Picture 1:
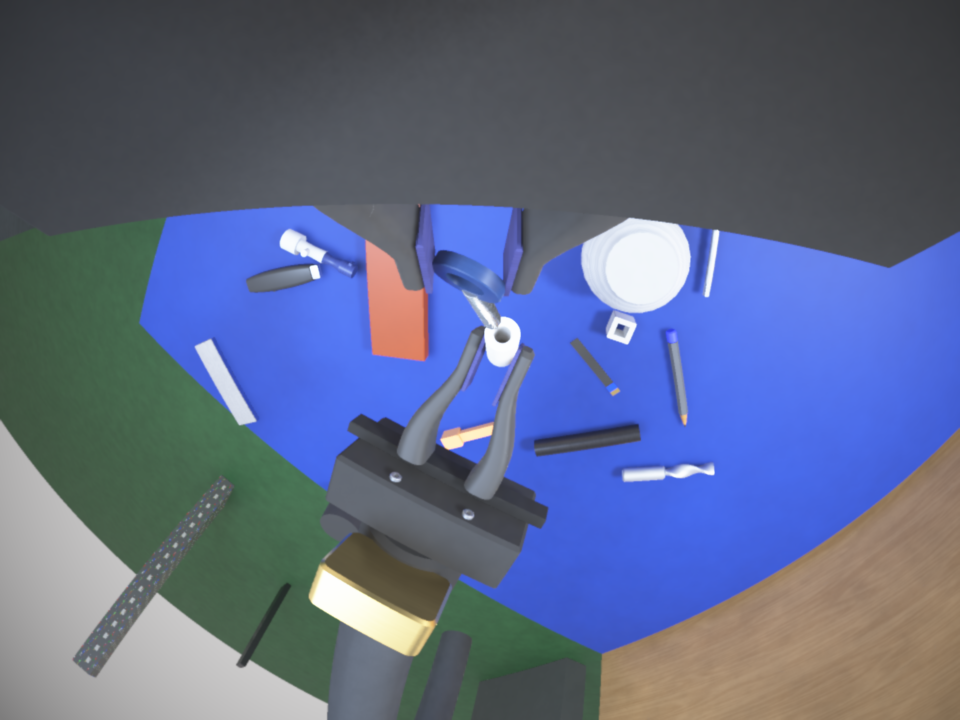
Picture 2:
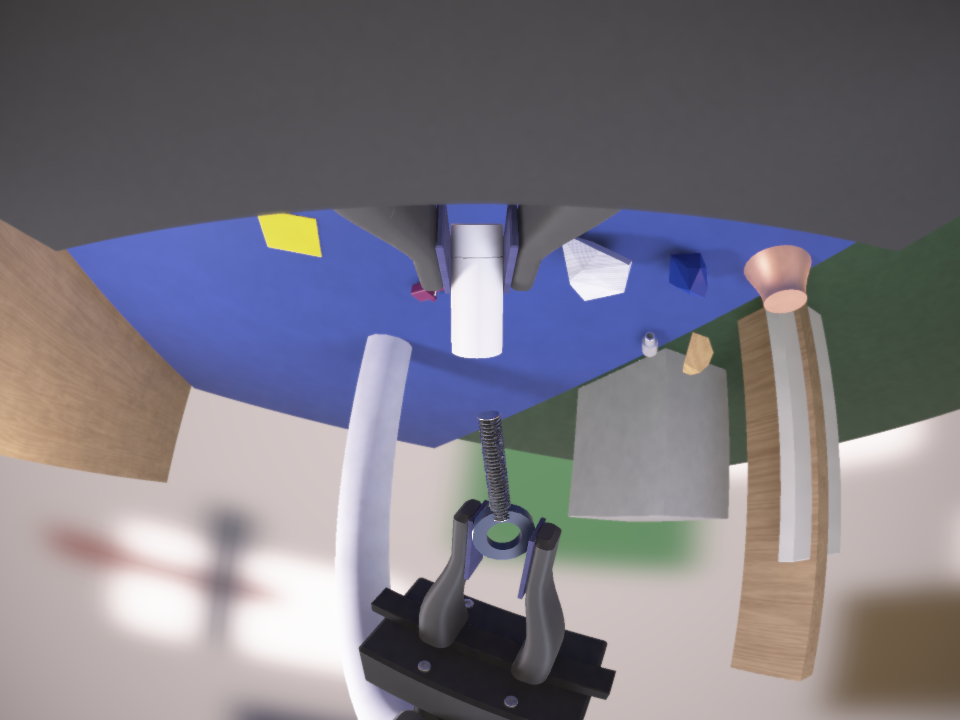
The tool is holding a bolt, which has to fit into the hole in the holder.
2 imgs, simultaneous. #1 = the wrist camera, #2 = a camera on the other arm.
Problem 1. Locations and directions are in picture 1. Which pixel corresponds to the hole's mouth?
(502, 334)

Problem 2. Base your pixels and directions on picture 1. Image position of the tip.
(492, 321)

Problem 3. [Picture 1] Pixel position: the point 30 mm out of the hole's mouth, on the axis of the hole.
(503, 307)

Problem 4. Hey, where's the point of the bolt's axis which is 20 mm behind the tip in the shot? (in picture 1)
(481, 300)

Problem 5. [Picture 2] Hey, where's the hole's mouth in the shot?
(477, 350)

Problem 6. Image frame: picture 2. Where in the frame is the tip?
(488, 414)

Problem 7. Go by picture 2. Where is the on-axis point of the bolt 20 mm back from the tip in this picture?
(497, 483)

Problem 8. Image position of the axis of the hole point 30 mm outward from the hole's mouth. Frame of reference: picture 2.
(477, 459)

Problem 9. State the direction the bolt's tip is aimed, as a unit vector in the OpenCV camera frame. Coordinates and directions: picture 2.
[-0.12, -0.97, -0.22]

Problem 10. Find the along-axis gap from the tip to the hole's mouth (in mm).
16.3 mm

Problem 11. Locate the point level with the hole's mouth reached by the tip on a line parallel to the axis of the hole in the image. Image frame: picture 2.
(489, 352)

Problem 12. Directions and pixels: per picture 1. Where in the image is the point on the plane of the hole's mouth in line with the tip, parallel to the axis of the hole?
(493, 333)

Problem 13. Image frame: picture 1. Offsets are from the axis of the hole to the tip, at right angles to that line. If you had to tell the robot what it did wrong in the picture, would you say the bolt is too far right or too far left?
I'd say it's too far left.

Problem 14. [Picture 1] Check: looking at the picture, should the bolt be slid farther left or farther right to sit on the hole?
Farther right

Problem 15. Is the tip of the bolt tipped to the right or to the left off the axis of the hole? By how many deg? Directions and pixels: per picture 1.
Right, 8°

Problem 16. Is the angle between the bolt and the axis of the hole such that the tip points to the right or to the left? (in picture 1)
Right

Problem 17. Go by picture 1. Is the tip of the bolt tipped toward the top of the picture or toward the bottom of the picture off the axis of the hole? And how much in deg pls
0°

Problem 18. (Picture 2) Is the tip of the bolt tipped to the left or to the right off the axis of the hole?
Left

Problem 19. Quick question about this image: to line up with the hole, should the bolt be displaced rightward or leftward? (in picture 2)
It should be displaced leftward.

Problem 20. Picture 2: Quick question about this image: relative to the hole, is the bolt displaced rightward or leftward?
It's displaced rightward.
